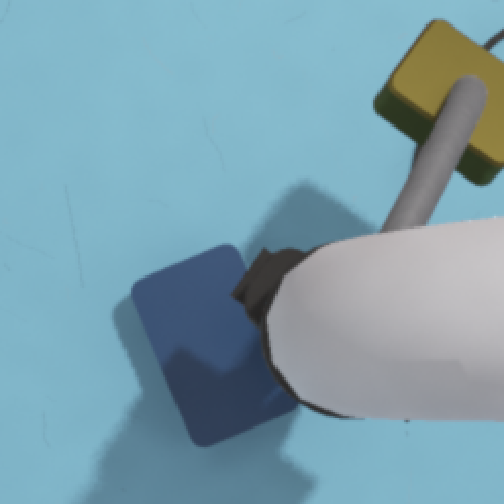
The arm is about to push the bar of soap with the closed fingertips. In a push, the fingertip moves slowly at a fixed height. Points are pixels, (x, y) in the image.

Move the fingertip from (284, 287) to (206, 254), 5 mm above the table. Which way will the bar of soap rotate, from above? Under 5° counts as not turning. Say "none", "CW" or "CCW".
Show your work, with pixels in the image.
In the image, it goes mostly left.
The center of mass is at (215, 345).
The push's line passes above the center of mass.
Pushing left, above the center of mass, turns it counterclockwise.
Answer: CCW
